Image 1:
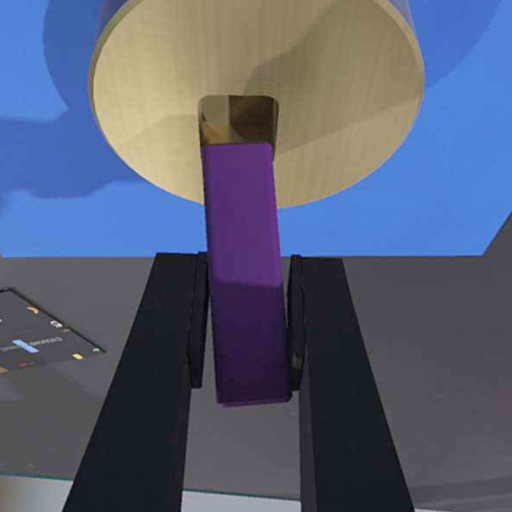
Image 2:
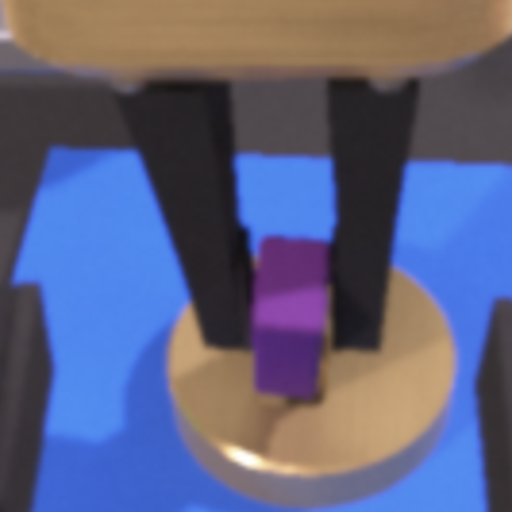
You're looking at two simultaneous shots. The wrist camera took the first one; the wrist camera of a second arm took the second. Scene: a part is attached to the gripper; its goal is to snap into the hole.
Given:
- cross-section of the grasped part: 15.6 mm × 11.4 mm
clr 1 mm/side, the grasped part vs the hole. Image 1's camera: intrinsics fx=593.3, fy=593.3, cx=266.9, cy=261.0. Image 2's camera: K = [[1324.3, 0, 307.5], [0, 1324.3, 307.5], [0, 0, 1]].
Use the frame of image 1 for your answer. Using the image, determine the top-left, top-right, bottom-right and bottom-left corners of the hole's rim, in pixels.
(196, 94), (280, 95), (273, 167), (201, 167)

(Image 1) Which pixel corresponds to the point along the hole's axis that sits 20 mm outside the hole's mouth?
(239, 229)

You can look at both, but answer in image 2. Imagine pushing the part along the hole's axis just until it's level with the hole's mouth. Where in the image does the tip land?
(289, 371)

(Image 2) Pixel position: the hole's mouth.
(292, 367)

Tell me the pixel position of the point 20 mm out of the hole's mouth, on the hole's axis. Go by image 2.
(289, 298)

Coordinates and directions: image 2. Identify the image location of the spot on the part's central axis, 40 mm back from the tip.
(291, 283)

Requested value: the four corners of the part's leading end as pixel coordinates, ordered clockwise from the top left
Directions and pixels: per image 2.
(264, 317), (318, 321), (312, 395), (258, 391)

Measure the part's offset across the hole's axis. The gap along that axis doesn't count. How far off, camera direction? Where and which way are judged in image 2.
1 mm too close to the camera.

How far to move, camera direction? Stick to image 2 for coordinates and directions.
1 mm away from the camera.

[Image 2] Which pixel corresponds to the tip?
(288, 356)

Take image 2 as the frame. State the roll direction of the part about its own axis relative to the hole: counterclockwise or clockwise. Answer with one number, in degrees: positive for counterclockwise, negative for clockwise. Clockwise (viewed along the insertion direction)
0.0

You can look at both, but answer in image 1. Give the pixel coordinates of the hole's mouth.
(238, 134)

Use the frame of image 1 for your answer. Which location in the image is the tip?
(235, 158)

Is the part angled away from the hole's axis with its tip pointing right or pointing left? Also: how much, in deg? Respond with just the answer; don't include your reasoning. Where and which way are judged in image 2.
Left, 1.4 degrees

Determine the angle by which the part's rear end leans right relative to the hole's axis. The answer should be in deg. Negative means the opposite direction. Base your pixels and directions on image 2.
1.4

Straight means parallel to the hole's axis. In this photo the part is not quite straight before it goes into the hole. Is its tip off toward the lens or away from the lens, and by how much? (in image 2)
Away from the lens, 21.3°

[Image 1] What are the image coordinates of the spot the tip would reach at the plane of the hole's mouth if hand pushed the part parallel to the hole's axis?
(235, 137)

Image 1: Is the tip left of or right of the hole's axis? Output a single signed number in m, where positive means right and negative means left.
0.000

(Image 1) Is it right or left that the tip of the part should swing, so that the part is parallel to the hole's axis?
Right
